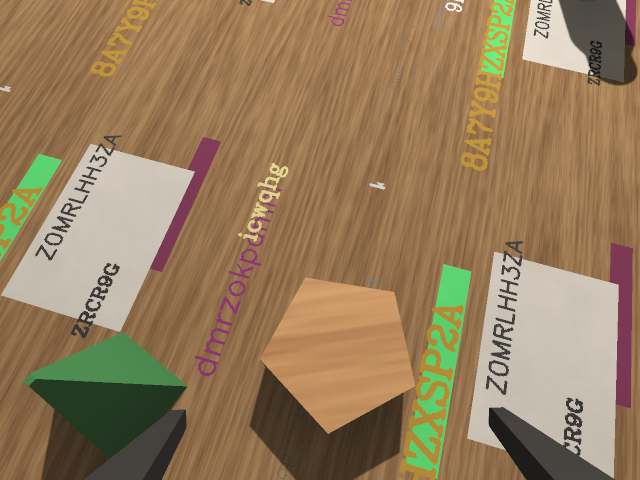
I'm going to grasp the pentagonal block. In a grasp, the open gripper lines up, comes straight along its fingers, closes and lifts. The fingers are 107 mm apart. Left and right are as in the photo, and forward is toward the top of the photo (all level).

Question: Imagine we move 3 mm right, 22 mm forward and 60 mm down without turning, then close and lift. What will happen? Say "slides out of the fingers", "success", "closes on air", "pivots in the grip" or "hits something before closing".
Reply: success
